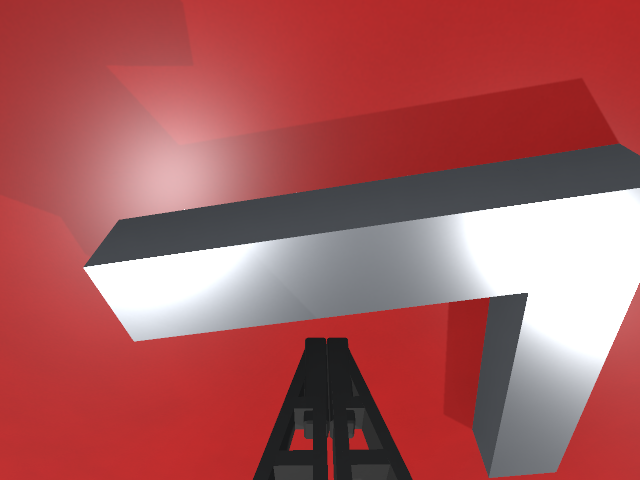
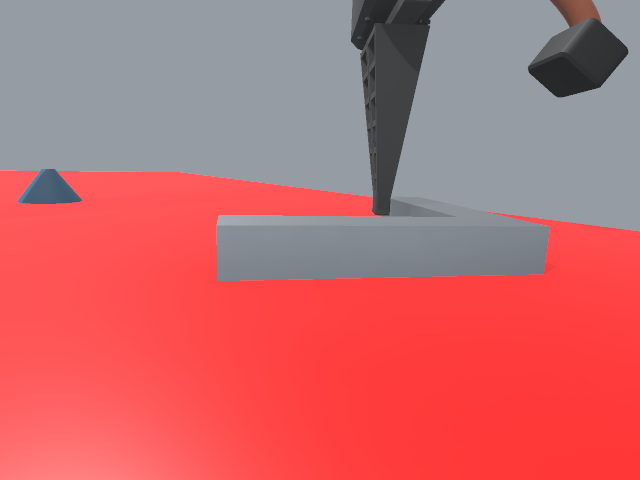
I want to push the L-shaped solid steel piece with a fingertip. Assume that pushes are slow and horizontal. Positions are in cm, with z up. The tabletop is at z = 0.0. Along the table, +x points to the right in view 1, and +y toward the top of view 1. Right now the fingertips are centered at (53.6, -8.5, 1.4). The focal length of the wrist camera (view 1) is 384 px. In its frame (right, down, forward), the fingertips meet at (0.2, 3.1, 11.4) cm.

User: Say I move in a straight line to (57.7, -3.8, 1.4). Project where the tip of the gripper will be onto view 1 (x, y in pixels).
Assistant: (513, 206)

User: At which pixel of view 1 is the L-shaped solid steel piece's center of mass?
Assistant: (451, 314)

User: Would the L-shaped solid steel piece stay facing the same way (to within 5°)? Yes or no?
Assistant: No

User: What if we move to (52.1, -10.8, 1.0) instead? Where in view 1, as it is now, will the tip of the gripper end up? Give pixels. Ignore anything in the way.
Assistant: (281, 378)
